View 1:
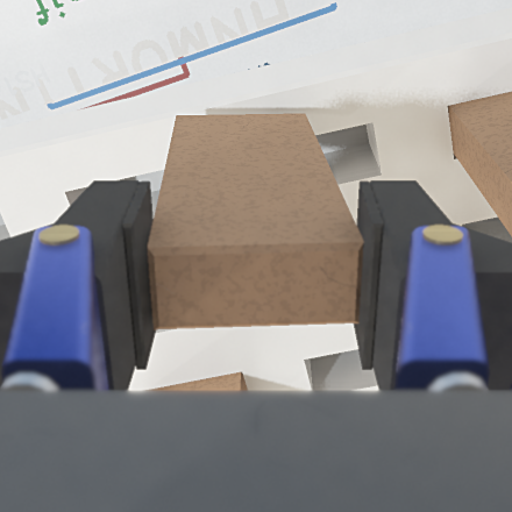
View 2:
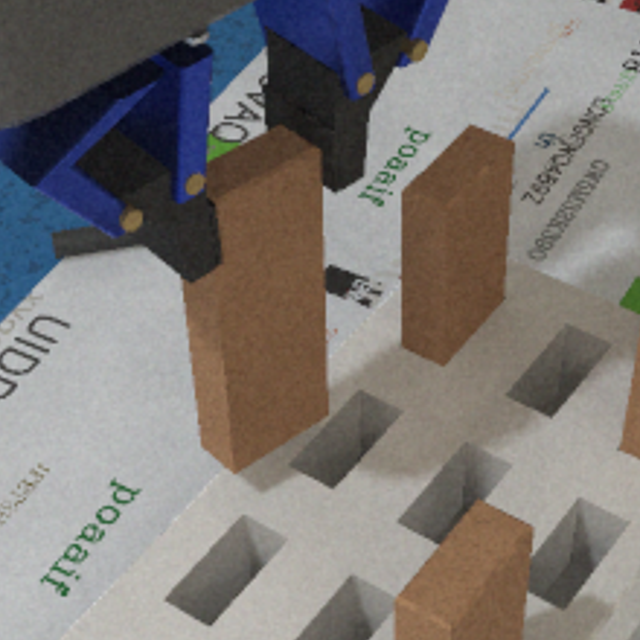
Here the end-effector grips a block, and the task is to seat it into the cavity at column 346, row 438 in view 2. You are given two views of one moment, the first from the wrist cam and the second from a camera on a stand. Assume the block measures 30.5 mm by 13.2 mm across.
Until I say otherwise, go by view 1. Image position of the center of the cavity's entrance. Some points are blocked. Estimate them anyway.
[316, 162]

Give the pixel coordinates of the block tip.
[241, 140]

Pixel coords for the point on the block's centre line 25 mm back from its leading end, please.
[244, 172]

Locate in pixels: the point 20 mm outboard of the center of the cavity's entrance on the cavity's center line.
[321, 190]

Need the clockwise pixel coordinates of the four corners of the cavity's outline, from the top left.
[250, 150], [372, 122], [381, 175], [263, 200]

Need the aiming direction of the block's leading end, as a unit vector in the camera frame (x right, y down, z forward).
[-0.06, -0.42, 0.90]

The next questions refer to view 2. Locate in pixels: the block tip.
[265, 433]

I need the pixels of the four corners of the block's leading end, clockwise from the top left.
[206, 449], [294, 395], [323, 418], [235, 473]

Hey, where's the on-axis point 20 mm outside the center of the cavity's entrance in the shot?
[344, 384]

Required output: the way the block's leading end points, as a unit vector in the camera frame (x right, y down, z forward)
[0.04, 0.64, 0.76]

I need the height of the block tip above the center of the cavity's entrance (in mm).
9.3 mm

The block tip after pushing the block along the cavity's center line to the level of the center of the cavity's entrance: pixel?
[268, 457]

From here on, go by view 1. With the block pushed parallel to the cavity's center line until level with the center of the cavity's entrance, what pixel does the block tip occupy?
[242, 129]

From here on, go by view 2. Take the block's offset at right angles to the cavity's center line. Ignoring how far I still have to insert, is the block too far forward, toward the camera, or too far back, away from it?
It's too far forward.

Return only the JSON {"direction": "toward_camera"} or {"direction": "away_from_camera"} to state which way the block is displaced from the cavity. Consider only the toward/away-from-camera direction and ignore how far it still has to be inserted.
{"direction": "toward_camera"}

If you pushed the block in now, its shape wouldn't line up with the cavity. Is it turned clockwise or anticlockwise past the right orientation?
It's turned clockwise past it.

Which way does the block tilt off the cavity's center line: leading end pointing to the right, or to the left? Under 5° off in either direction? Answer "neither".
neither

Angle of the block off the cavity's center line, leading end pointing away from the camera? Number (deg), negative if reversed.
-4

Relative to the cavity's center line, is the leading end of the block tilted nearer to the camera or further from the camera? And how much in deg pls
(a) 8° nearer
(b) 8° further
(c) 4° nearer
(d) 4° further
c

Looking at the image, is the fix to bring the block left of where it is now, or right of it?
The fix is to bring it right.
